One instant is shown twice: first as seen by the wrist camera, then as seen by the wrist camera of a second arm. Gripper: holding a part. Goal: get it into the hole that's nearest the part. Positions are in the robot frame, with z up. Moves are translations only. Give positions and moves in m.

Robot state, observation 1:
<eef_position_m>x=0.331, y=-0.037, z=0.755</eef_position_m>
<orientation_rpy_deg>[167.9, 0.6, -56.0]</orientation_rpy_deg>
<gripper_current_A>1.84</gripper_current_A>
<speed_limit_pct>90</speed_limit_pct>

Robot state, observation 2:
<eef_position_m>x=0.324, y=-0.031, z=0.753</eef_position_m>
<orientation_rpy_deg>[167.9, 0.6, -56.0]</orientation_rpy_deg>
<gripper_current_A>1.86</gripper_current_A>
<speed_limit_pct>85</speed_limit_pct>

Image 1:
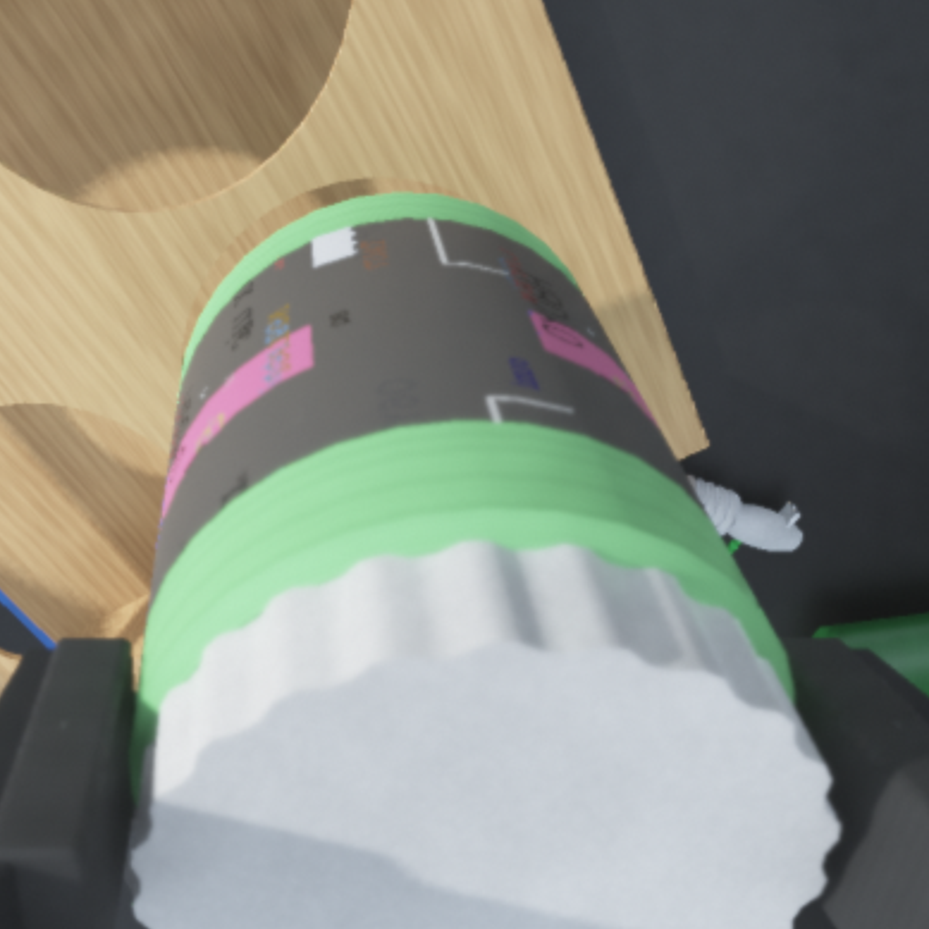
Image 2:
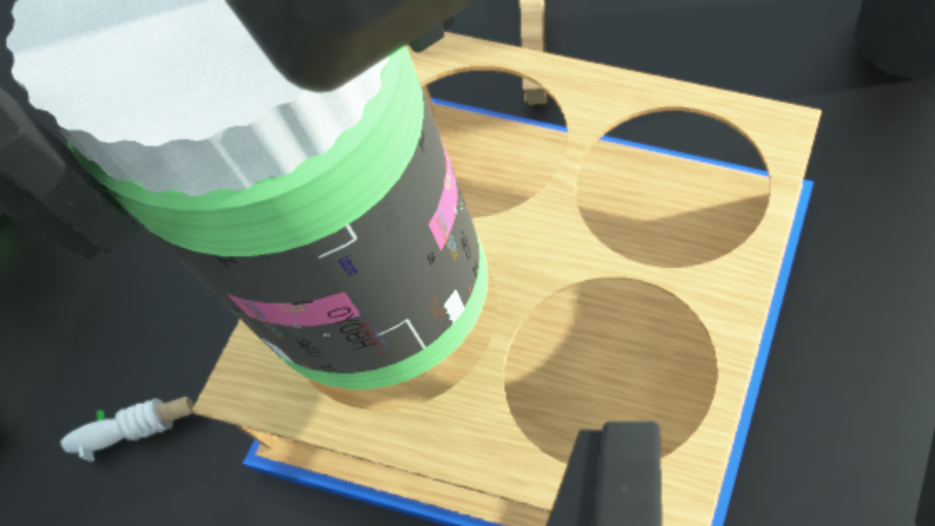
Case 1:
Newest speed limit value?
85%
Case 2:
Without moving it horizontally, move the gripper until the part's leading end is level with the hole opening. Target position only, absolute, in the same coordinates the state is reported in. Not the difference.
x=0.324, y=-0.031, z=0.729
